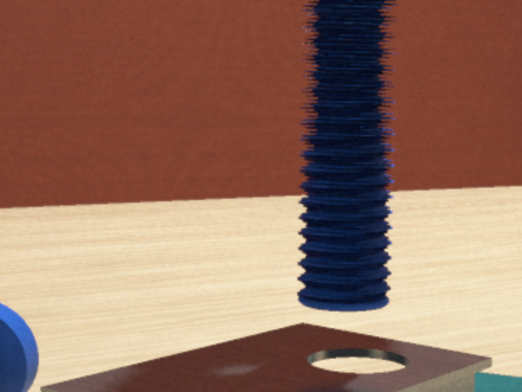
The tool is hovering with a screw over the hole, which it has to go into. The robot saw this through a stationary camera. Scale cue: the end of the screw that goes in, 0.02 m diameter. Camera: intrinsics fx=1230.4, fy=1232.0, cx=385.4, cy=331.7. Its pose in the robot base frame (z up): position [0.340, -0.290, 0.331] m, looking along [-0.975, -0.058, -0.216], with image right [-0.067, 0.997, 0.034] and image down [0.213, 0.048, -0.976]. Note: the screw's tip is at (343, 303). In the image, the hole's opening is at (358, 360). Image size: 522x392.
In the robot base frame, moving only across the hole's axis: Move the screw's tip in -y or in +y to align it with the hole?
+y
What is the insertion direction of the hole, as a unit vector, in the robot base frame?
[0.00, 0.00, -1.00]
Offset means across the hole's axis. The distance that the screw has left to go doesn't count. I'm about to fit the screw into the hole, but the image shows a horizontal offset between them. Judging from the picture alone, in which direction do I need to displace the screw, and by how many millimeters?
Right, 3 mm.
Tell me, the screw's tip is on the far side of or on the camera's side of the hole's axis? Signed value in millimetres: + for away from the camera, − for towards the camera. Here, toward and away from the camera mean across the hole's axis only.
7
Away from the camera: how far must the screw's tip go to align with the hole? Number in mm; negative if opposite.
-7
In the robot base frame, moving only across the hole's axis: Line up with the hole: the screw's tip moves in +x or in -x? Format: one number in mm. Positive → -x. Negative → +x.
-6
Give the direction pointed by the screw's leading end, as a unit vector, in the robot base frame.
[0.00, 0.01, -1.00]
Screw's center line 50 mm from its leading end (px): (348, 59)
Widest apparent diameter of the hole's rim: 102 px
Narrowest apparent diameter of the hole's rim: 24 px
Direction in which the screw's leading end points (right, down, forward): [-0.03, 0.98, 0.22]
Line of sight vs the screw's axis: 78.8°
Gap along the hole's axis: 11 mm
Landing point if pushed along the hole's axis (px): (342, 352)
